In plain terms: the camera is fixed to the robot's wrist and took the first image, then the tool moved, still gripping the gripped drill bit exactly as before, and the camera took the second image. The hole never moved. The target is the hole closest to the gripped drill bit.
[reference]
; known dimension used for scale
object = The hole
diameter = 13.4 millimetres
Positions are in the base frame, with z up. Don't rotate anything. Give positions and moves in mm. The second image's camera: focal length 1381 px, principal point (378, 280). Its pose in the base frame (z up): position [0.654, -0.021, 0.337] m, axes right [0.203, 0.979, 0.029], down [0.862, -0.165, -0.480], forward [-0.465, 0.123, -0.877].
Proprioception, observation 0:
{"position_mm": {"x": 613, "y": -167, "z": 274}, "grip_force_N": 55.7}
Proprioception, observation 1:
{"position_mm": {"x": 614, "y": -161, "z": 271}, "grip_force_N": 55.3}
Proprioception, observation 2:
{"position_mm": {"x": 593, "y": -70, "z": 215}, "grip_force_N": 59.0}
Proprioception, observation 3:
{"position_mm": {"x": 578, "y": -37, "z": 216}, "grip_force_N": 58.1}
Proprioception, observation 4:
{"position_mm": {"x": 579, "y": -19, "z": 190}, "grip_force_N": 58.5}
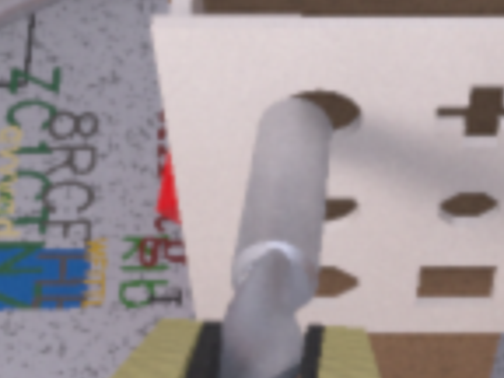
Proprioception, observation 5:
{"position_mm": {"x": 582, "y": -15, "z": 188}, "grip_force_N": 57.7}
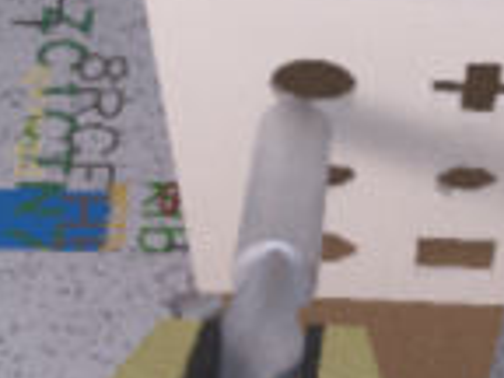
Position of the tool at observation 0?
{"x": 613, "y": -167, "z": 274}
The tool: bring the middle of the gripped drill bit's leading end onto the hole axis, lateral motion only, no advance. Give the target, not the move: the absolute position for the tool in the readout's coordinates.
{"x": 583, "y": -13, "z": 192}
